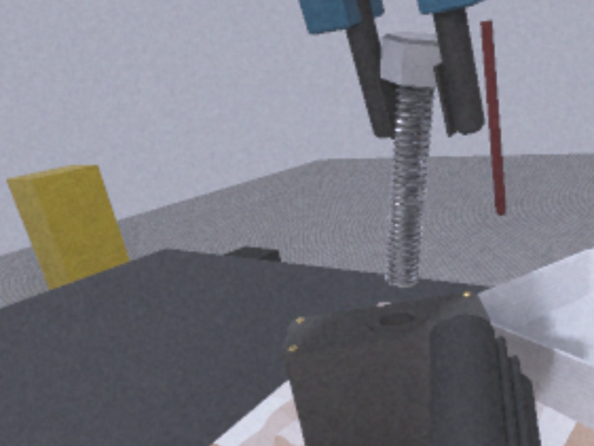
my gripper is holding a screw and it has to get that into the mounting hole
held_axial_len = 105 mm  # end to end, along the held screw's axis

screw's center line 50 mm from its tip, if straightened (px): (385, 173)
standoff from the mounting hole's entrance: 19.4 mm
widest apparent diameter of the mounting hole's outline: 34 px
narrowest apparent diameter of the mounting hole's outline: 14 px
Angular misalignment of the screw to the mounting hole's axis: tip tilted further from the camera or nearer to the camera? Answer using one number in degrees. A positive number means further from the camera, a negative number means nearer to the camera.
9
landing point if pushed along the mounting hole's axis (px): (406, 317)
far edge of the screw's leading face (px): (400, 273)
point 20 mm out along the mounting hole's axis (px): (391, 279)
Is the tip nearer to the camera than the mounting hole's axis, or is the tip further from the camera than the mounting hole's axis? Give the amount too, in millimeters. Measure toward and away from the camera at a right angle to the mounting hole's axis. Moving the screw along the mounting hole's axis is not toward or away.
Hard to tell from this view: probably between 9.0 mm nearer and 3.0 mm further. A closer look or another angle would help.
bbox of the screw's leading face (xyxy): [386, 273, 416, 287]
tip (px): (401, 280)
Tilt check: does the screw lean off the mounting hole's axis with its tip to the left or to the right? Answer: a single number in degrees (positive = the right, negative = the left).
-11
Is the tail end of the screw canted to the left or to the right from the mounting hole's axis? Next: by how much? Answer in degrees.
right, 11°
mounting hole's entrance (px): (397, 317)
